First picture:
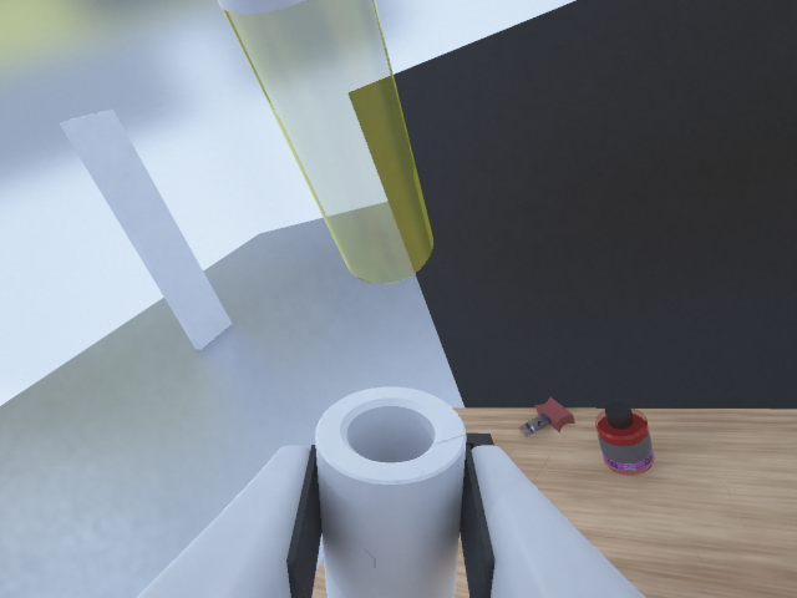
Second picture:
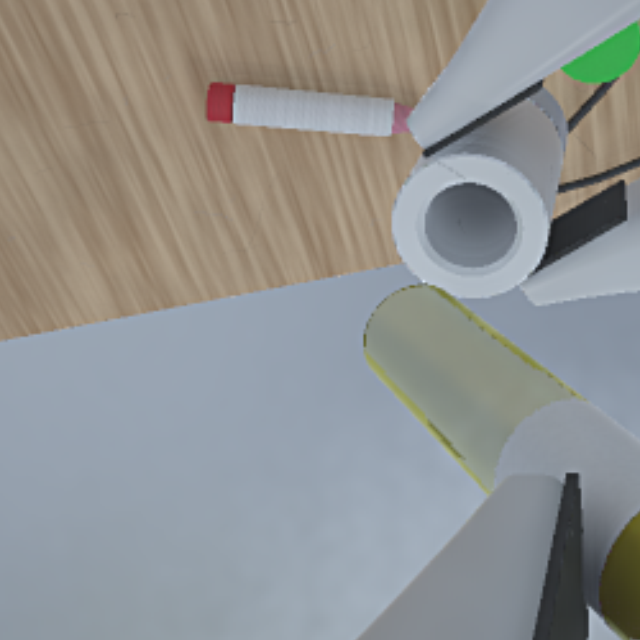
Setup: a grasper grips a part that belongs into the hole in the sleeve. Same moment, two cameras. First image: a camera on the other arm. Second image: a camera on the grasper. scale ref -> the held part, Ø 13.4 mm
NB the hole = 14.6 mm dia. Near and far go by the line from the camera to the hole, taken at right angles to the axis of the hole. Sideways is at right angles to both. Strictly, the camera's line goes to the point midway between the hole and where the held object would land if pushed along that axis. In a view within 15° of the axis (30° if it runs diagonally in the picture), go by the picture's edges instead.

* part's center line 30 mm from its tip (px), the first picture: (321, 60)
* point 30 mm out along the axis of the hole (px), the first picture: (390, 251)
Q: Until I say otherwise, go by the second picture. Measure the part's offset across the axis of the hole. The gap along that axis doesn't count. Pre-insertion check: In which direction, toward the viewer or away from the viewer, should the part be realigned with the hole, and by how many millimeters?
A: Toward the viewer, 3 mm
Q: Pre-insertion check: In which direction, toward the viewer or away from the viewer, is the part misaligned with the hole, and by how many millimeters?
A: Away from the viewer, 3 mm
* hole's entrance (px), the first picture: (390, 427)
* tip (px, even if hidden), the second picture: (411, 331)
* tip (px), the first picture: (389, 251)
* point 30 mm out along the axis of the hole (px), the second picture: (433, 321)
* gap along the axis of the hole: 29 mm
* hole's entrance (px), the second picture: (469, 228)
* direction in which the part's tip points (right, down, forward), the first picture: [0.23, 0.58, 0.78]
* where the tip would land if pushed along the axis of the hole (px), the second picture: (449, 240)
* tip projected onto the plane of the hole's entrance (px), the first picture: (390, 412)
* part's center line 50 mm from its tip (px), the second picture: (621, 523)
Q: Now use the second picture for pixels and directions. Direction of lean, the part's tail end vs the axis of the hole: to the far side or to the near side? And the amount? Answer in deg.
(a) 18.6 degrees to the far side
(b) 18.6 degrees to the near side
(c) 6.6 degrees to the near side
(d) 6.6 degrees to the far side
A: b
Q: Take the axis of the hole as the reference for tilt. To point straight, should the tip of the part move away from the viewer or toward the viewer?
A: toward
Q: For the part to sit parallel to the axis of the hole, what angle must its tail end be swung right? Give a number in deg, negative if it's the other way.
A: -28.9
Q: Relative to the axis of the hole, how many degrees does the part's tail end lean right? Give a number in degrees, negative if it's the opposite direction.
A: +28.9
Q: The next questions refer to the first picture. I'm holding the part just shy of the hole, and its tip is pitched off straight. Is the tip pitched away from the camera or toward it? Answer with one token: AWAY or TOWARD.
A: AWAY
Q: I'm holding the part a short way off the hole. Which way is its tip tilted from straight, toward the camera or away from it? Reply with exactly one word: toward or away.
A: away
